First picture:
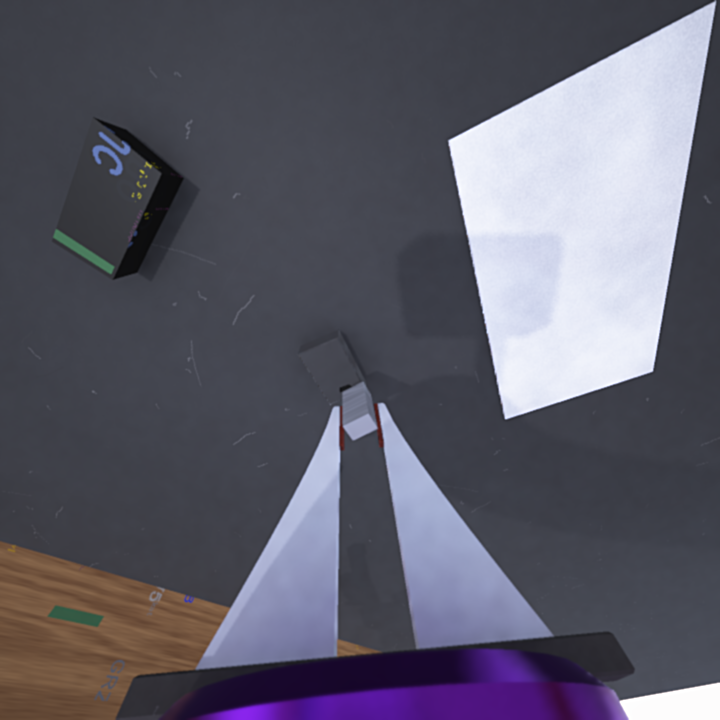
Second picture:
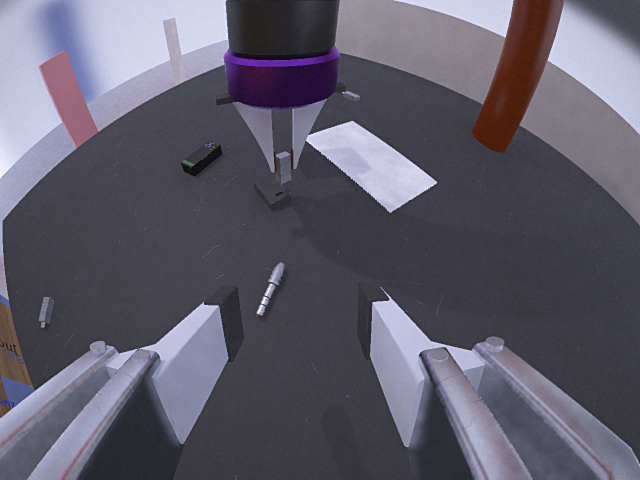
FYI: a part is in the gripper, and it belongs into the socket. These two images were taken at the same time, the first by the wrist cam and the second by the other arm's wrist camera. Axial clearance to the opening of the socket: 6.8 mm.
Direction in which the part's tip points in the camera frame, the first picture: [-0.07, -0.38, 0.92]
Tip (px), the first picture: (356, 387)
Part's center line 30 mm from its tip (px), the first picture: (359, 419)
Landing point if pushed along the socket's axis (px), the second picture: (284, 189)
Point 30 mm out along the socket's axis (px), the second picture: (277, 172)
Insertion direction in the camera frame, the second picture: [-0.05, 0.57, 0.82]
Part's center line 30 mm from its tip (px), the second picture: (282, 160)
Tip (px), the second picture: (283, 185)
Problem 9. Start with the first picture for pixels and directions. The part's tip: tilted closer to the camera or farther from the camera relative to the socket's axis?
Farther
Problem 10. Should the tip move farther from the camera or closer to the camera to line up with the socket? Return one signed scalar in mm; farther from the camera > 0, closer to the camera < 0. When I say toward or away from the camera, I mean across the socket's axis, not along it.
5.2
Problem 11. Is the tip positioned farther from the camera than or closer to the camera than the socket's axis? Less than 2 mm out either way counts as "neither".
Closer
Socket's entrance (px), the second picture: (279, 193)
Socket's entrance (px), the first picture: (345, 388)
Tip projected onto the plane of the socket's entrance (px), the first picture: (355, 380)
